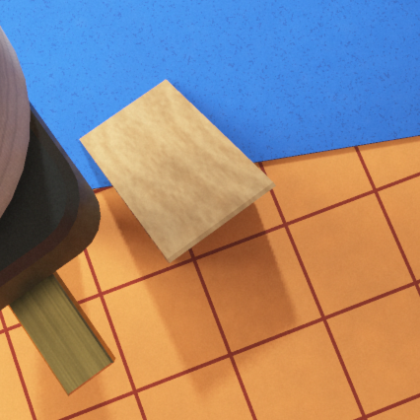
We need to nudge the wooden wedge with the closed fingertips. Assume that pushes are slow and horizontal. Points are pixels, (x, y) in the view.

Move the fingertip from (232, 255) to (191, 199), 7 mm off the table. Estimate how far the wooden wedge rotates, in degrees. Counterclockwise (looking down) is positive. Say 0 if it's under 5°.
0

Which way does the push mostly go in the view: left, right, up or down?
up
